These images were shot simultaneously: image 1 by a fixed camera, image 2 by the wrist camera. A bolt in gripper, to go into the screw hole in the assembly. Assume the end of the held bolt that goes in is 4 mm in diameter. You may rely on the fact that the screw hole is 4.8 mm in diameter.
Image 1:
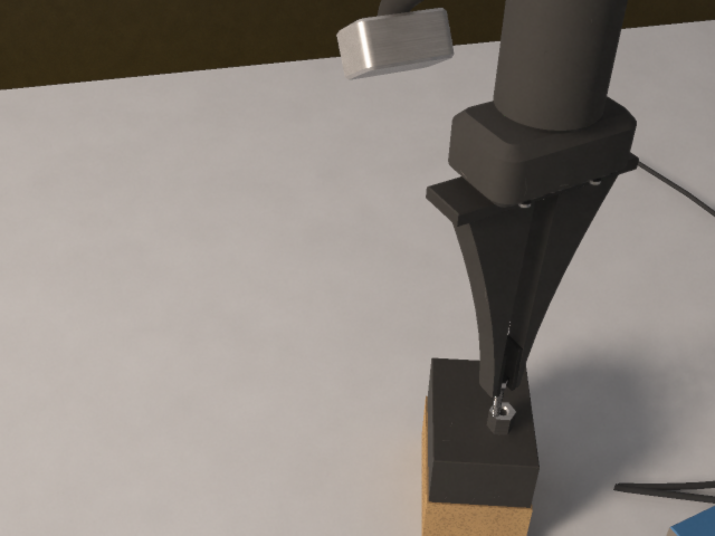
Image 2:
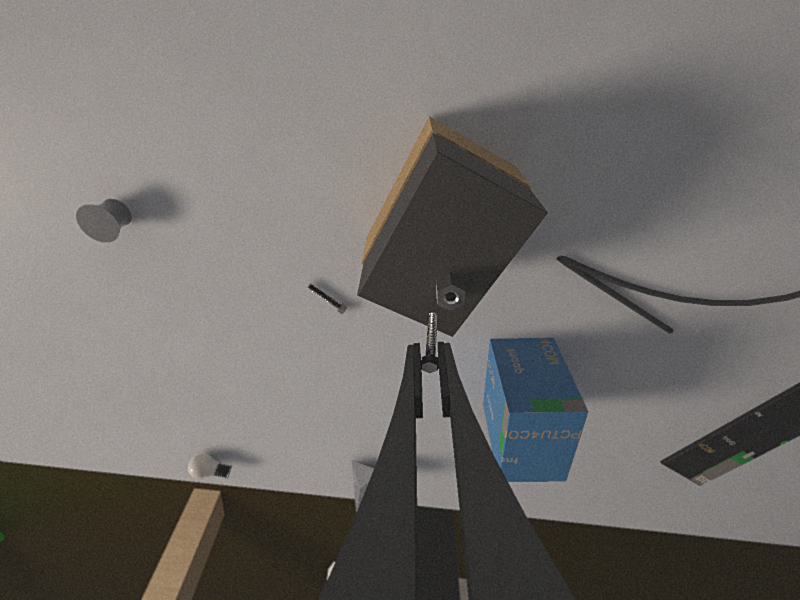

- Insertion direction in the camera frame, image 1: [-0.02, 0.78, 0.62]
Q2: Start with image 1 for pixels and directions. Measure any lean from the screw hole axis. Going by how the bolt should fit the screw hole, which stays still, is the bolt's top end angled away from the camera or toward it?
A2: The top end is angled 8 degrees toward the camera.
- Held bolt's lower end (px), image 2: x=433, y=315
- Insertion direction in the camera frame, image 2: [0.02, -0.55, 0.83]
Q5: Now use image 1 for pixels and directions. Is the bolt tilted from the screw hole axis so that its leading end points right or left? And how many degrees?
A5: 0°
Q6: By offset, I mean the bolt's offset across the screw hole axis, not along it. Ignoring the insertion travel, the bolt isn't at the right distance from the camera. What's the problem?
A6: It's too close to the camera.
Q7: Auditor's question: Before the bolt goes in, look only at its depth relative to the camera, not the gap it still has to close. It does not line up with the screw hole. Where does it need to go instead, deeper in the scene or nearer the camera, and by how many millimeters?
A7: Deeper in the scene, 8.6 mm
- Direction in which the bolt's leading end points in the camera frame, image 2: [0.11, -0.63, 0.76]
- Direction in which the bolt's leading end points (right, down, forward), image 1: [0.01, 0.70, 0.72]
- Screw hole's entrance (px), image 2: x=451, y=298
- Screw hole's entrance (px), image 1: x=502, y=410
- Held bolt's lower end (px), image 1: x=496, y=413
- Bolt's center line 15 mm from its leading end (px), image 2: x=431, y=340
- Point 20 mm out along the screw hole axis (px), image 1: x=507, y=382
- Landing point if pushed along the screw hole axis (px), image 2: x=432, y=307
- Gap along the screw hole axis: 6.1 mm
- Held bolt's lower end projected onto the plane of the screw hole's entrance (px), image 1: x=494, y=422
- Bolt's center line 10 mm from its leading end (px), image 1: x=498, y=401
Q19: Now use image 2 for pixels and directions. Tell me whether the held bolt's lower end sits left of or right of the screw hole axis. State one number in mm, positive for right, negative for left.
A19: -8.3
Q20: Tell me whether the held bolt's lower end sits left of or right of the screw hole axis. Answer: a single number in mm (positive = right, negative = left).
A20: -8.3
